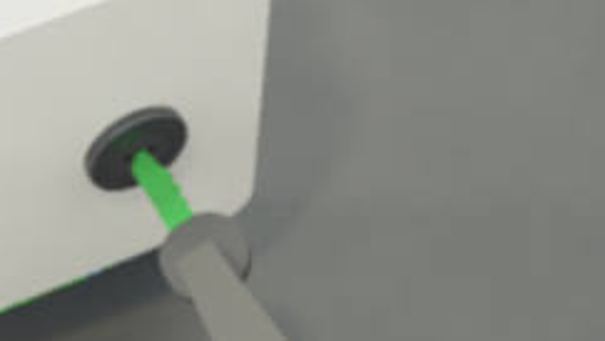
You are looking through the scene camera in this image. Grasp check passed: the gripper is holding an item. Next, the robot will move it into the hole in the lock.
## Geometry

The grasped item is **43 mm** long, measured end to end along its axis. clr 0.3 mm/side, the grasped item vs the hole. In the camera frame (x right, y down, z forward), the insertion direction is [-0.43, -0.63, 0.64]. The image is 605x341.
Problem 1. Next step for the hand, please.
Swing the item's rear end 5 degrees toward the camera, pivoting on its leading end. Turn it 21 degrees clockwise, as seen from its rear end. Move the item 1.3 mm away from the camera. Then guide it straight in.
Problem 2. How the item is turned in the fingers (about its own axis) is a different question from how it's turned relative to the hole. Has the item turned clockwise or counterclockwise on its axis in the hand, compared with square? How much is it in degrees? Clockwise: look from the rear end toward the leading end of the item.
Can't tell exactly from this view: probably between 6 degrees clockwise and 27 degrees counterclockwise. I'd look again from closer, or from another side.
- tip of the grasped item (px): (141, 153)
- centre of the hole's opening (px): (139, 154)
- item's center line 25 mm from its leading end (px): (190, 233)
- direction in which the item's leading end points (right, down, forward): [-0.46, -0.67, 0.58]
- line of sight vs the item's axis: 63 degrees
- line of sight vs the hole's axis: 58 degrees
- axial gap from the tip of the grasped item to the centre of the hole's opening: 0.9 mm
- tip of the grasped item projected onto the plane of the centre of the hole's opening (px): (139, 151)
